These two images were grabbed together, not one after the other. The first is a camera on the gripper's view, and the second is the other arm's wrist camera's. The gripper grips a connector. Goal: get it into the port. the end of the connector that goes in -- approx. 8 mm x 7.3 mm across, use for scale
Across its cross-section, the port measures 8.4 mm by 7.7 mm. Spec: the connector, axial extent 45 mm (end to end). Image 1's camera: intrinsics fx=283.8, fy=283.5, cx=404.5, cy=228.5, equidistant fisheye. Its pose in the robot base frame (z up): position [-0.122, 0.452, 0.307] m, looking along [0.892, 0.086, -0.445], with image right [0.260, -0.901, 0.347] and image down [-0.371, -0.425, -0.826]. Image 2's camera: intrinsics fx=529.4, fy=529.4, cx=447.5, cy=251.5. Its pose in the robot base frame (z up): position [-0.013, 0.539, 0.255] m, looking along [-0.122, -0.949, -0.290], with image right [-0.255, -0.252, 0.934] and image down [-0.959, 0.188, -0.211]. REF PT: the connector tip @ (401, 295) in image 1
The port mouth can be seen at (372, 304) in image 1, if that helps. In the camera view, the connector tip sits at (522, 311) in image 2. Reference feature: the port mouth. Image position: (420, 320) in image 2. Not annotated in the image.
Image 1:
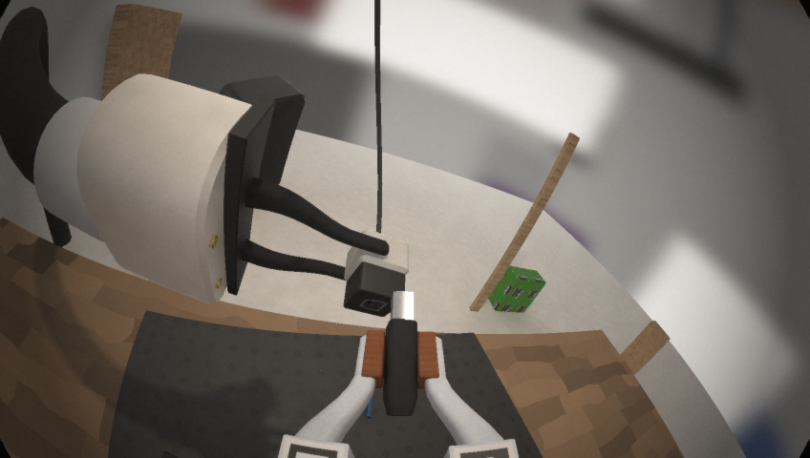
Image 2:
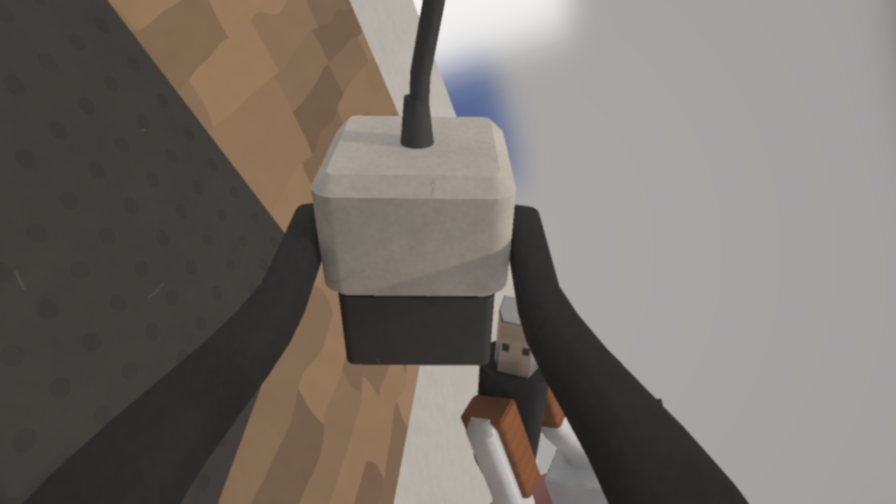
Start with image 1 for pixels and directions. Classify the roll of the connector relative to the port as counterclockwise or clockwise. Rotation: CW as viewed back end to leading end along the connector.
Counterclockwise

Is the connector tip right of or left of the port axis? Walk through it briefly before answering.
Leading end at (401, 295), port at (372, 304)
Gap along the axis ≈ 1.7 mm
Pushed straight in, it lands at (401, 291)
Its miss has a component of 28.2 px right
Scale that way ≈ 2.49 px/mm
Offset = 28.2 / 2.49 = 11.3 mm
Answer: Right

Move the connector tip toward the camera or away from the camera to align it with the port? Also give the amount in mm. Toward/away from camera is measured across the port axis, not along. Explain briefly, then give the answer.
Image 1: leading end at (401, 295), port at (372, 304)
Image 2: leading end at (522, 311), port at (420, 320)
Let g be the gap along the axis, d the offset away from image 1's camera, and s the offset to the right in image 1
s ≈ 11.3 mm
In image 1 it looks -4.4 mm out along the axis: 0.91 g + 0.41 d - 0.02 s = -4.4
In image 2 it looks 17.5 mm across the axis (right is positive): -0.88 d + 0.47 s = 17.5
Solving: g = 1.7 mm, d = -13.9 mm
Answer: Away, 13.9 mm

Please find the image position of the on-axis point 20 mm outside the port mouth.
(369, 350)

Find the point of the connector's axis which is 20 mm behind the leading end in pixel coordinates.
(400, 345)

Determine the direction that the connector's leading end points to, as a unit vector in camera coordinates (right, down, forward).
[0.01, -0.76, 0.64]

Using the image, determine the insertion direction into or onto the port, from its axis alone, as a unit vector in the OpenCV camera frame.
[0.01, -0.76, 0.64]

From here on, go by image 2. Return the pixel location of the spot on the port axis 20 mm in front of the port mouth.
(422, 403)

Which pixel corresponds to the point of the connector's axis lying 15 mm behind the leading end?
(515, 372)

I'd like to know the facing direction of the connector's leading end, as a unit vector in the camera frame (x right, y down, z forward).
[0.01, -0.83, -0.56]

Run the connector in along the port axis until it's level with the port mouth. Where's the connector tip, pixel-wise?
(523, 303)

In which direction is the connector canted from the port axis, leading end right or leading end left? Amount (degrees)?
0 deg

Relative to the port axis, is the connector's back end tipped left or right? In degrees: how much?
0 deg
